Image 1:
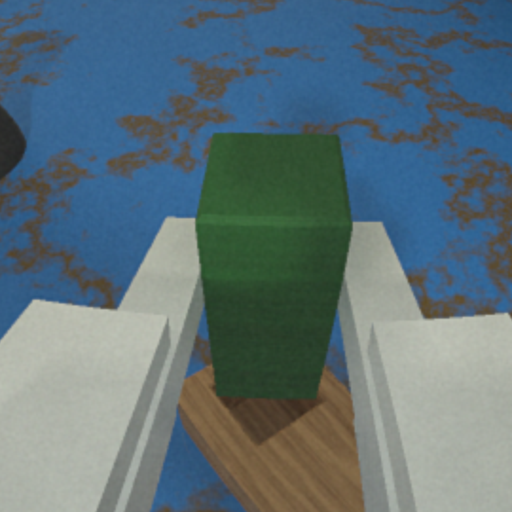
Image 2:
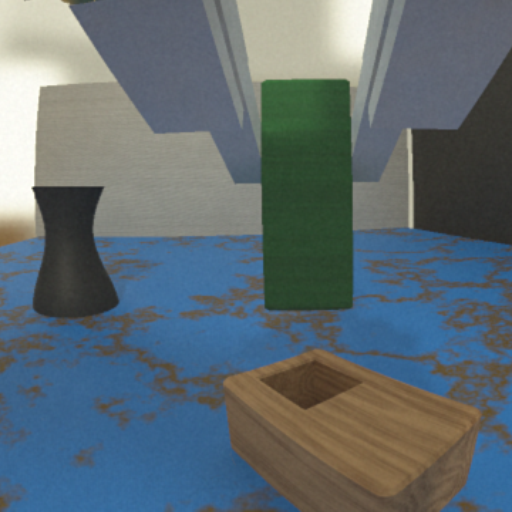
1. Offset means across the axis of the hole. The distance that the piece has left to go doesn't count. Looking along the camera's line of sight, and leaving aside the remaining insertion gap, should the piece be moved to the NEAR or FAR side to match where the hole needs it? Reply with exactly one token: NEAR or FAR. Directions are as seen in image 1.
FAR
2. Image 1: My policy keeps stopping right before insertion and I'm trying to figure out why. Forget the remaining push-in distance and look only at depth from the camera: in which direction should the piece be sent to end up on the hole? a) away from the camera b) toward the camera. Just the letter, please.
a
